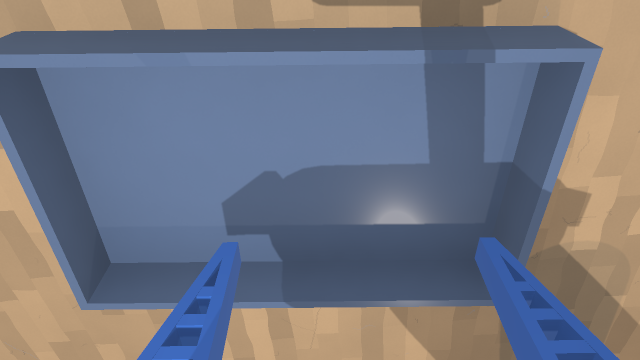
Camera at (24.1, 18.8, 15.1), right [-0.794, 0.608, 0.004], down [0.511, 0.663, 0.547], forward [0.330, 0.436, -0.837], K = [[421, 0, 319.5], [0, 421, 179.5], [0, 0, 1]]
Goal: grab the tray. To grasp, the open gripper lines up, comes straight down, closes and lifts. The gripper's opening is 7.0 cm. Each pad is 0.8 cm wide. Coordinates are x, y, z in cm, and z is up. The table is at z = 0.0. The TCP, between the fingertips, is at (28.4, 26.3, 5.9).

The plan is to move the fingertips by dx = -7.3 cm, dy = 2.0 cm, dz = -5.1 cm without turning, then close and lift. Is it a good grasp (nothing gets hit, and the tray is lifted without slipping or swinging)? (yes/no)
yes

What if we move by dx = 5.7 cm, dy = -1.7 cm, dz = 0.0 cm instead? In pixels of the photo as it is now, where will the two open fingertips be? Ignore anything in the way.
(74, 301) and (291, 297)

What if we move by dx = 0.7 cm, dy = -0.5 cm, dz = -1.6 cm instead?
(221, 219) and (436, 215)

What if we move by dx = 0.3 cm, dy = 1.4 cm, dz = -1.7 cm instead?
(269, 245) and (472, 242)

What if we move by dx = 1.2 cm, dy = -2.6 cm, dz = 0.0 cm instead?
(143, 218) and (395, 214)
